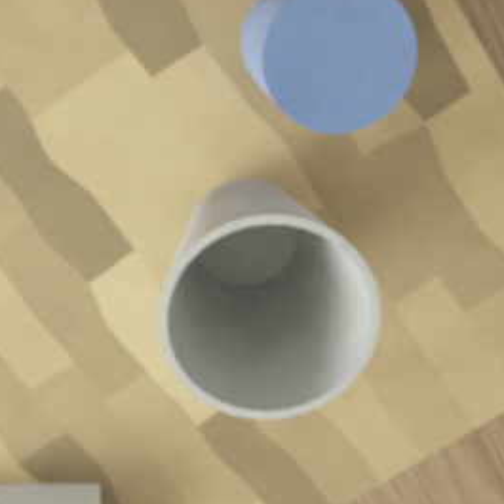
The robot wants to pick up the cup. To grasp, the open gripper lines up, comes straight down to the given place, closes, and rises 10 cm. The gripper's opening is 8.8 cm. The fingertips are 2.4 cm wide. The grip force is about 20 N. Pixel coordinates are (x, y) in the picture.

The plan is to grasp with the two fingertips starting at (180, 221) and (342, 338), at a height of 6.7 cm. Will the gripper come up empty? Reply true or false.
false
